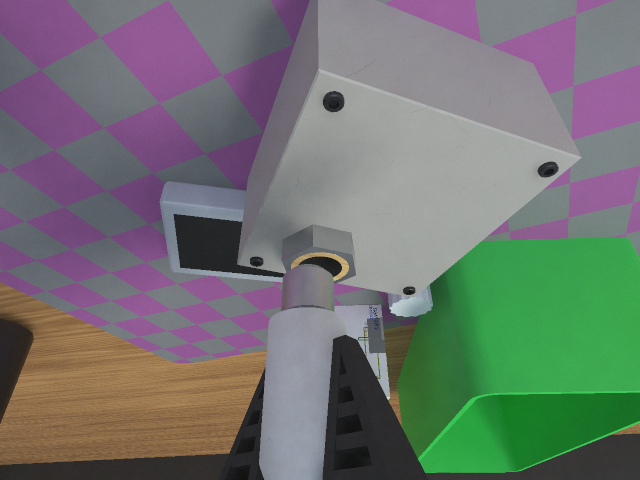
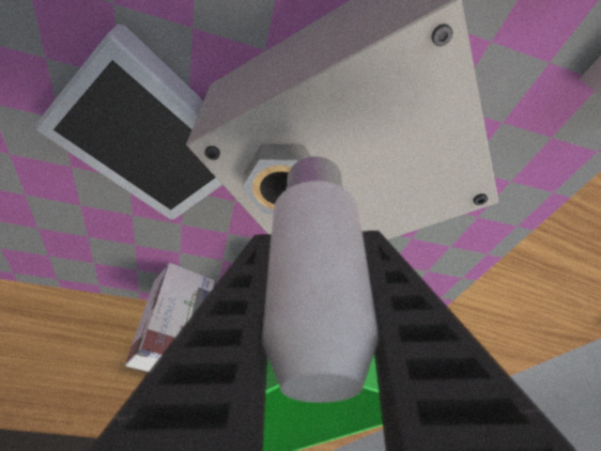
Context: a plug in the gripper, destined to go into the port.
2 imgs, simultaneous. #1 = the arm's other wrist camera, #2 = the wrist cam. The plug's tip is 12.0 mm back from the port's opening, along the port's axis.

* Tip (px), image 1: (308, 273)
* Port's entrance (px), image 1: (319, 268)
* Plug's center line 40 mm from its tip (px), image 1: (306, 446)
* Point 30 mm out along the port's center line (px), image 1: (320, 366)
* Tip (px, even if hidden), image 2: (314, 173)
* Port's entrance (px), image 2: (282, 189)
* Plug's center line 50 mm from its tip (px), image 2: (321, 387)
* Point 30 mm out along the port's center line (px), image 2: (277, 271)
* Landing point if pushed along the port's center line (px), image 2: (313, 145)
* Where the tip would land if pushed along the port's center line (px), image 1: (308, 235)
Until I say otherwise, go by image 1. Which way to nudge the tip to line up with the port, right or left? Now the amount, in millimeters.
Right, 3 mm
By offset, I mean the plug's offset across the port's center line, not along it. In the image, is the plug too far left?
Yes
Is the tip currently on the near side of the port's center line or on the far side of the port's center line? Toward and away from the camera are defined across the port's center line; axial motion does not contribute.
Near side
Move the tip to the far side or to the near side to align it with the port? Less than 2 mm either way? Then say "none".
Far side
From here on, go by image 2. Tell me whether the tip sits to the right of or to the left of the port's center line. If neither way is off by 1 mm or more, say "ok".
Right
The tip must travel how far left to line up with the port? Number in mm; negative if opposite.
8
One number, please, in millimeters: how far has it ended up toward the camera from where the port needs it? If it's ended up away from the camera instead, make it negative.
+15 mm
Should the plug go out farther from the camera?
Yes
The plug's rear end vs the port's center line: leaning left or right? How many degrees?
0 degrees
